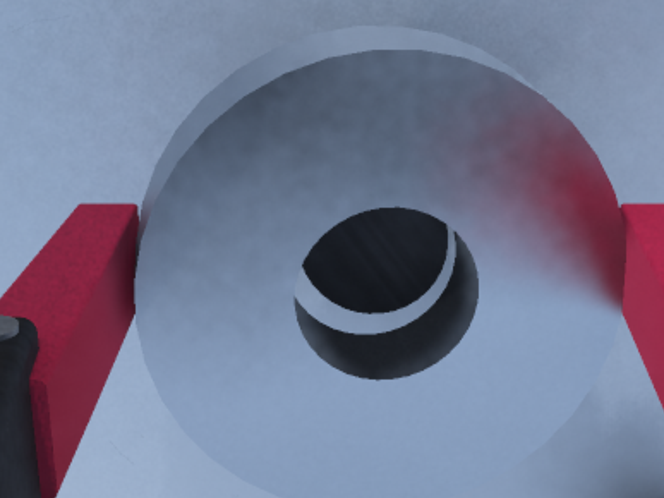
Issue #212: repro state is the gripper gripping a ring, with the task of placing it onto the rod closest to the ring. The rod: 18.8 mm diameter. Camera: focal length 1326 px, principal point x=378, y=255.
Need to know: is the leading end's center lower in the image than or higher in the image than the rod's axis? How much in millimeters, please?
higher, 0.5 mm

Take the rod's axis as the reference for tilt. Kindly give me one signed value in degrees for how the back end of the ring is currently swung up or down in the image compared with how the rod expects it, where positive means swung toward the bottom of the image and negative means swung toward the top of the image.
+6.6°

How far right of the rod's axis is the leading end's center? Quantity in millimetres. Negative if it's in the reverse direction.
0.1

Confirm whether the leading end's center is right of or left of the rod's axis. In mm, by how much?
right, 0.1 mm

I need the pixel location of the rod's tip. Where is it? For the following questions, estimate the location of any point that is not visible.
x=372, y=241

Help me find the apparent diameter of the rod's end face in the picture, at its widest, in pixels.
151 px

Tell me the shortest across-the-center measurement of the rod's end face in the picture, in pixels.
145 px

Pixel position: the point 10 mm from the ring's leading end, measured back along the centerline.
x=384, y=287

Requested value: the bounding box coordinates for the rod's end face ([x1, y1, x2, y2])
[297, 167, 447, 313]

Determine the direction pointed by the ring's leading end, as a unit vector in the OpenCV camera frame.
[-0.15, -0.36, 0.92]

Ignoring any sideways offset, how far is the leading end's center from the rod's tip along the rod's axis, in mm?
Can't tell exactly from nearly end-on: probably 0 to 13 mm. A look from the side would settle it.

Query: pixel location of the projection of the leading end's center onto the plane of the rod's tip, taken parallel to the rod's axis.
x=373, y=237

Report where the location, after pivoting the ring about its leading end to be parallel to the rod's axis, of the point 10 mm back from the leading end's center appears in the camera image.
x=367, y=277
